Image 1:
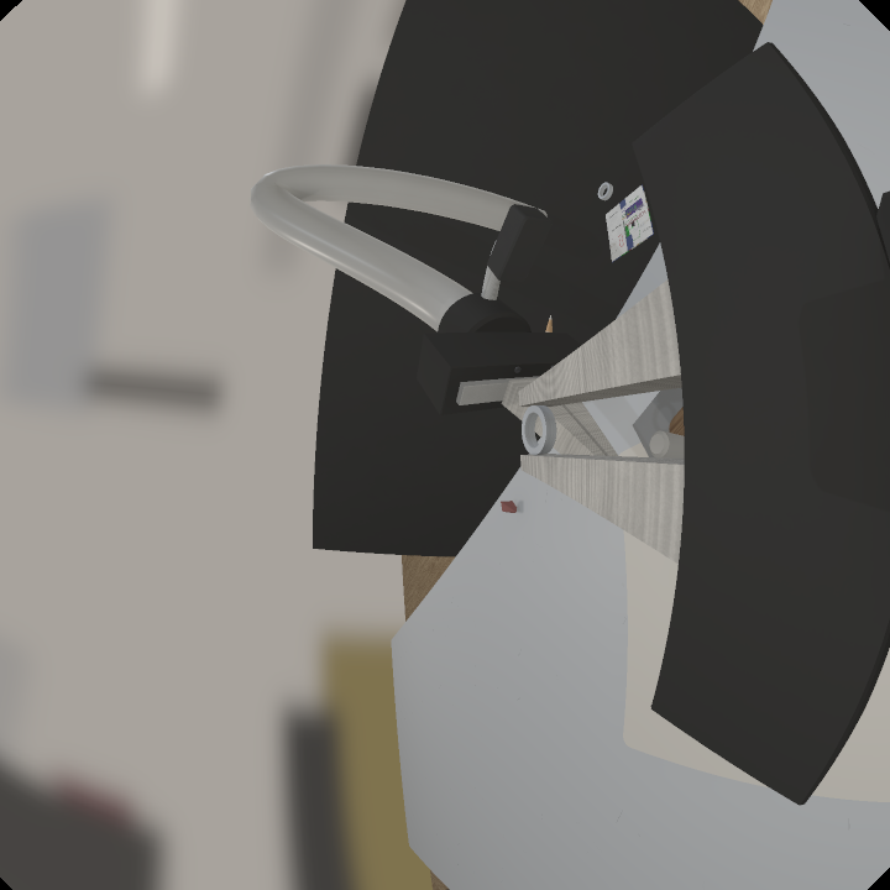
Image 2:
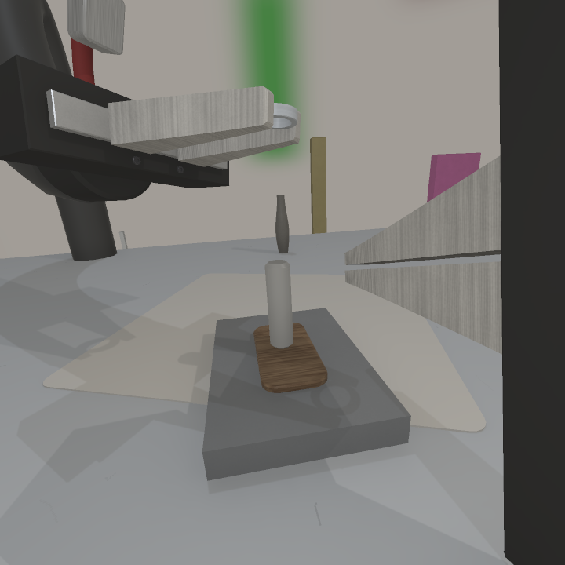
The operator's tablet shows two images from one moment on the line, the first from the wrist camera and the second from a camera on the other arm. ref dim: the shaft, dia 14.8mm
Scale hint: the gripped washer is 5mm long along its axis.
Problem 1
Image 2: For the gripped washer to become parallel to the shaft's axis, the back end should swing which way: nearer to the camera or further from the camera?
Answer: Nearer
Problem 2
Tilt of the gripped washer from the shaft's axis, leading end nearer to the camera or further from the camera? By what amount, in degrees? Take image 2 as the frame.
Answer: Nearer, 7°
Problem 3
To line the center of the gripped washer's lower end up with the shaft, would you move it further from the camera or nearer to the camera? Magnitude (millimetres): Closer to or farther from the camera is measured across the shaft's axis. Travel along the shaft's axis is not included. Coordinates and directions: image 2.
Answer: Nearer, 1 mm
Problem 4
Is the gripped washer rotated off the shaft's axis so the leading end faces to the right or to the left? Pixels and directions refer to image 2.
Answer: Left
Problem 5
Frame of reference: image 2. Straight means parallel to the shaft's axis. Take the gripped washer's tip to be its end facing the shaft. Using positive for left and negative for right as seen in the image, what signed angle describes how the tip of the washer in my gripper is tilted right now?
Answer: 4°
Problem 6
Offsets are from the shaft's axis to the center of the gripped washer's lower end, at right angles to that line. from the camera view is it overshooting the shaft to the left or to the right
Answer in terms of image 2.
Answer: to the right
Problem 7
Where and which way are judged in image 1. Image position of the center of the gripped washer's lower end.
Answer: [543, 430]
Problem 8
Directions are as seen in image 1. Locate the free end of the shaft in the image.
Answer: [656, 443]
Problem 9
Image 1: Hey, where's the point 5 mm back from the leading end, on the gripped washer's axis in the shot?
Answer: [533, 430]
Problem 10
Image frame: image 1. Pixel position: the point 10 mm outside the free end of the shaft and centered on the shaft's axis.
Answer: [644, 441]
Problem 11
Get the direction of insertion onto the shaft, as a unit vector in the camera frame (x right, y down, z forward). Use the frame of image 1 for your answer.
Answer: [0.95, 0.11, 0.28]
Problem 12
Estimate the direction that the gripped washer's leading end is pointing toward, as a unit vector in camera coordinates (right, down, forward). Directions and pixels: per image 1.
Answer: [0.96, -0.03, 0.28]
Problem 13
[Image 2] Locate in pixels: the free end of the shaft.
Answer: [277, 261]
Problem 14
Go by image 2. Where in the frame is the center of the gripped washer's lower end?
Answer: [276, 123]
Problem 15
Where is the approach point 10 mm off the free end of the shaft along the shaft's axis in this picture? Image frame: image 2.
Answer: [276, 245]
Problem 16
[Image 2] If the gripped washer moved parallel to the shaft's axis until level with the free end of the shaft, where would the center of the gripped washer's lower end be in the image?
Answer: [283, 261]
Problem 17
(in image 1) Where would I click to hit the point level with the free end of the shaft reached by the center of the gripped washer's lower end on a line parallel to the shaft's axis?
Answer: [652, 448]
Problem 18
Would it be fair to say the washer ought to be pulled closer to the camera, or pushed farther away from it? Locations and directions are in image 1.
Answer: pulled
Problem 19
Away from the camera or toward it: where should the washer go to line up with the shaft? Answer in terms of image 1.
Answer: Toward it
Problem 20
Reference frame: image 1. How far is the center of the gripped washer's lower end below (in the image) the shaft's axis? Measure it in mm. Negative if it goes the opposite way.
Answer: 3
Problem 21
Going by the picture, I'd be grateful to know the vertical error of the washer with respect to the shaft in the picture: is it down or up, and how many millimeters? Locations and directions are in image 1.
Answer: Down, 3 mm
